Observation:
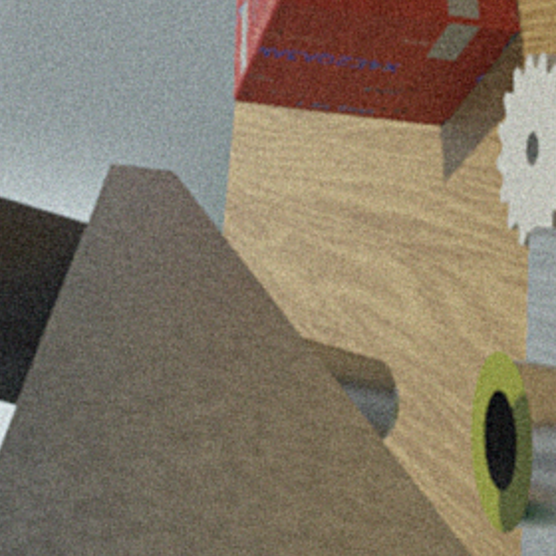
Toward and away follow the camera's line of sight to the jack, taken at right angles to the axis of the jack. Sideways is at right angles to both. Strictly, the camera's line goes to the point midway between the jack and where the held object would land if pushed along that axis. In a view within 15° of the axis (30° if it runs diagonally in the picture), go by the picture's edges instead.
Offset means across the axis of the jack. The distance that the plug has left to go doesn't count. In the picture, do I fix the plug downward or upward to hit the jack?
Fix it downward in the picture.
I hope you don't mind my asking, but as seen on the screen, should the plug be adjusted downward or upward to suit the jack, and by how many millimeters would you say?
Downward, 1.1 mm
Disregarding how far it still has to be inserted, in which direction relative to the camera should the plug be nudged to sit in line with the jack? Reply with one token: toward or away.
away
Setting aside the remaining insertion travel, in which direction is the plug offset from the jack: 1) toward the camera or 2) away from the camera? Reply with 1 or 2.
1
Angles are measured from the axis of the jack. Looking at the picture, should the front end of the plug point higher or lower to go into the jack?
higher
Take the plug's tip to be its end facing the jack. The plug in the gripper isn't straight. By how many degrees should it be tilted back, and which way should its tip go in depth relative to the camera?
12.5°, tip toward the camera
